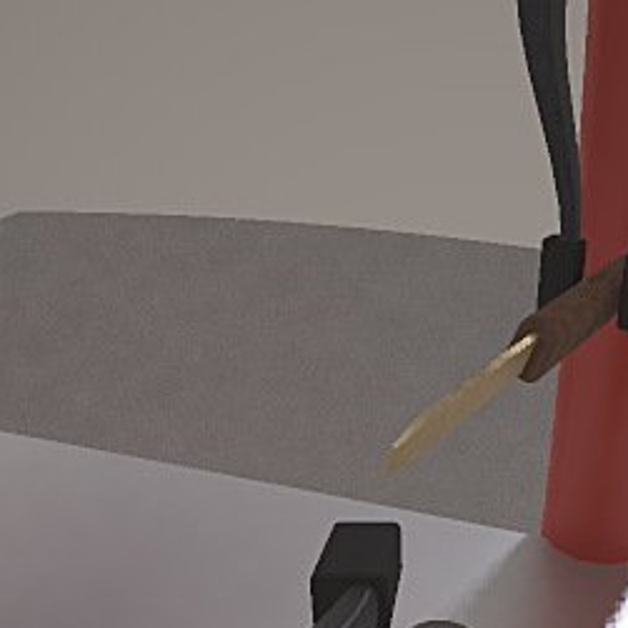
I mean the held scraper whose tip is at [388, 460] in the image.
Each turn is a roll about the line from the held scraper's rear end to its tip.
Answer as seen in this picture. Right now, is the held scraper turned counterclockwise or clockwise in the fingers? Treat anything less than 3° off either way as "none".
Clockwise

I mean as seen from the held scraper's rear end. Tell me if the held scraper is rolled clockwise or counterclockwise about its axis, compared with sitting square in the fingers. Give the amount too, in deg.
21° counterclockwise

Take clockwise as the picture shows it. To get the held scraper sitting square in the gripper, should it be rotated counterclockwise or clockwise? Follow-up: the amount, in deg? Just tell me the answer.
21° counterclockwise

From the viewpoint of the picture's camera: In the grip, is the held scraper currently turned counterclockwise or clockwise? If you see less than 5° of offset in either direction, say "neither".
Clockwise
